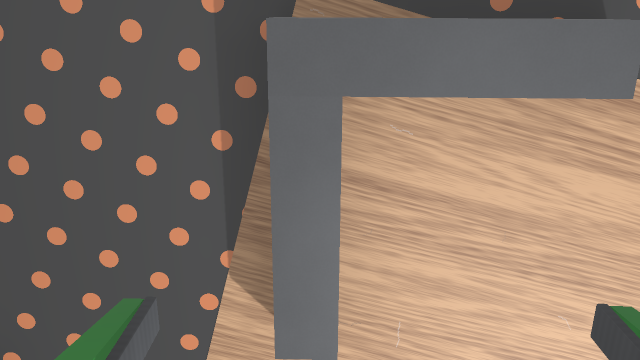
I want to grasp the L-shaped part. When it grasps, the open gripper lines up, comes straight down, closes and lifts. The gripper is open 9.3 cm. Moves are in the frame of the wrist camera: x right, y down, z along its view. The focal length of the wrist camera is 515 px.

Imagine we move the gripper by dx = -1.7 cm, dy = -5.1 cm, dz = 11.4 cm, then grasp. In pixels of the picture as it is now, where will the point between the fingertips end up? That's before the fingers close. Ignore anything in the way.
(306, 129)

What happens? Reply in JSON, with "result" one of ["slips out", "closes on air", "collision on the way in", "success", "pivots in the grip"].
{"result": "success"}

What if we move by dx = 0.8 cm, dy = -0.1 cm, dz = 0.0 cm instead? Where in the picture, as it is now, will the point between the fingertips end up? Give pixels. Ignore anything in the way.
(409, 313)

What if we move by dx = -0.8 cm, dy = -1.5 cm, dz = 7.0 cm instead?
(329, 220)
